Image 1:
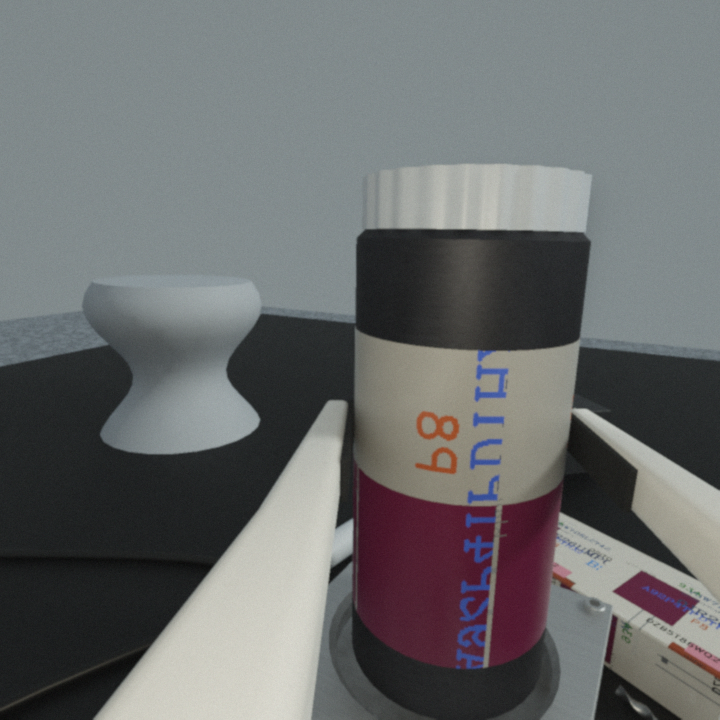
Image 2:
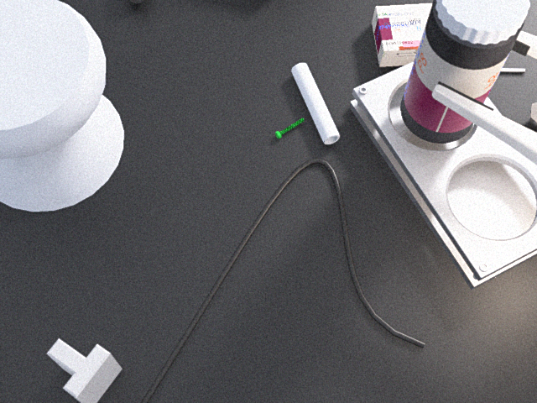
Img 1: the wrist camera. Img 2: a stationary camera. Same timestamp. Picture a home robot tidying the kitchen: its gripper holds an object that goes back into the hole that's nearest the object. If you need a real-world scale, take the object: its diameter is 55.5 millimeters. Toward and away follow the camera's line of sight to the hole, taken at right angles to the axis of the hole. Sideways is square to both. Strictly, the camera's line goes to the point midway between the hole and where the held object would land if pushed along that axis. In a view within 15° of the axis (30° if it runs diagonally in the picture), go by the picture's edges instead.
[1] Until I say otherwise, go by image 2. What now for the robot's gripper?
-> It's lined up and straight, so guide it straight in.
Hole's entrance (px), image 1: (441, 636)
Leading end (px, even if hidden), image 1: (443, 642)
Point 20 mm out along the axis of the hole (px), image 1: (445, 579)
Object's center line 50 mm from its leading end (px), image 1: (453, 490)
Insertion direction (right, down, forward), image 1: [-0.03, 0.97, 0.23]
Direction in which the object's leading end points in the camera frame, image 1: [-0.02, 0.97, 0.23]
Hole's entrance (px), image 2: (433, 111)
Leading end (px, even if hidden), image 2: (437, 112)
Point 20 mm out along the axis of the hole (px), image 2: (439, 96)
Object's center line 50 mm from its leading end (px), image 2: (452, 74)
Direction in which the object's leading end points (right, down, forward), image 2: [-0.01, 0.41, 0.91]
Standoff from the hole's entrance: 0.5 mm
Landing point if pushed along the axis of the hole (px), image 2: (436, 112)
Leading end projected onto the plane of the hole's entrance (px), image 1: (443, 643)
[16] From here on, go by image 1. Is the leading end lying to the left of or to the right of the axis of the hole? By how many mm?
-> Right, 0.9 mm
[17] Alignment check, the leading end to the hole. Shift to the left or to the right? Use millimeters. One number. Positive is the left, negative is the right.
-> 0.9
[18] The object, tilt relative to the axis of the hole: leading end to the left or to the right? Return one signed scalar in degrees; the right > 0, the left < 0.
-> 1
